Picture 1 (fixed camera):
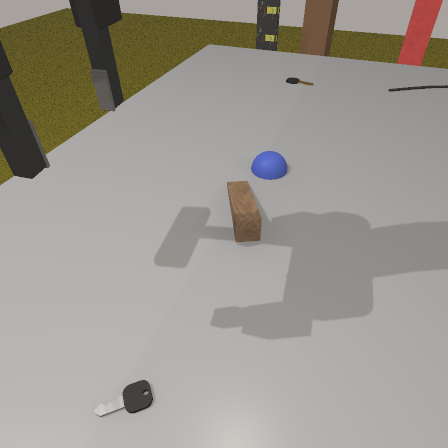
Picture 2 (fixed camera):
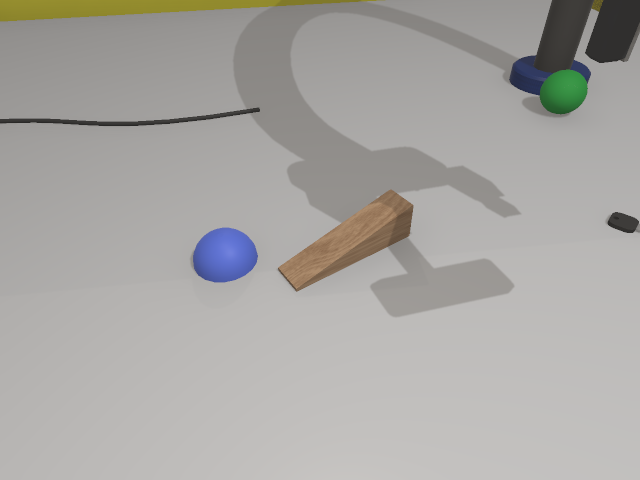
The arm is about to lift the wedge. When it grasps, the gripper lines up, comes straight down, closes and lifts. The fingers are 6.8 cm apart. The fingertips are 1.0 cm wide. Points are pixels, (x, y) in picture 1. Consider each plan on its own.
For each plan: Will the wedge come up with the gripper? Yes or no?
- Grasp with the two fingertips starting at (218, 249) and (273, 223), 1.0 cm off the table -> No
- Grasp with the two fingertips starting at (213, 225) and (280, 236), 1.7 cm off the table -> No
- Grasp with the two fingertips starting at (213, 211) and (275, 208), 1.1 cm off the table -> Yes
